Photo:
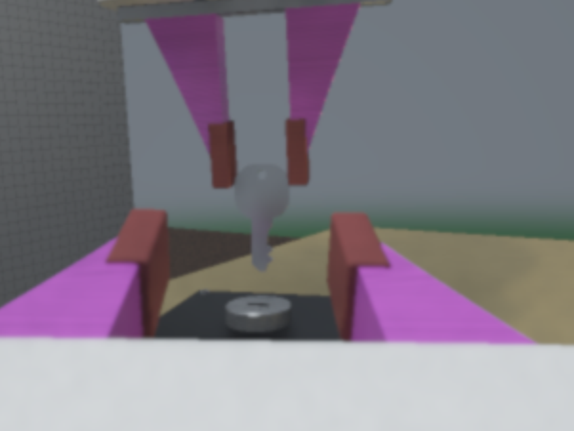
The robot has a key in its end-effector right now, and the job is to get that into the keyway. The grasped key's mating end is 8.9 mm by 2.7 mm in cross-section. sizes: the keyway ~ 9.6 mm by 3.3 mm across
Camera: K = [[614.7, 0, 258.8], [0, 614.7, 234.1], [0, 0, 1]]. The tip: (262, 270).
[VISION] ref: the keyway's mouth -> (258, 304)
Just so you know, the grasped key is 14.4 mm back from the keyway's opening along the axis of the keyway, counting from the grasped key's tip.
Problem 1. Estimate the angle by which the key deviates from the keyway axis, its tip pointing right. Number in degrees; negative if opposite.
-2
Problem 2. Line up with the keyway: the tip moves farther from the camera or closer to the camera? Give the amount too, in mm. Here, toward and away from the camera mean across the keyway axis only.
Unclear from this view: somewhere between 11.0 mm closer and 1.0 mm farther. A closer look or another angle would help.
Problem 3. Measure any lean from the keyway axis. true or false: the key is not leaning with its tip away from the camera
true
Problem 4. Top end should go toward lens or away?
toward
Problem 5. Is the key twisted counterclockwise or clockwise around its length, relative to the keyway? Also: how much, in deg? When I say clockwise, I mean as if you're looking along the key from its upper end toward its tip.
Can't tell exactly from this view: probably between 1 deg counterclockwise and 44 deg counterclockwise. A closer look or another angle would help.
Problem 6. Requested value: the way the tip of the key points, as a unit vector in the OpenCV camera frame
[0.01, 1.00, 0.07]
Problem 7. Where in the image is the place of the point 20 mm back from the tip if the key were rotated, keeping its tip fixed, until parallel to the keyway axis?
(261, 224)
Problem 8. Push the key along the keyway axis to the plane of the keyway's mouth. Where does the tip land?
(264, 303)
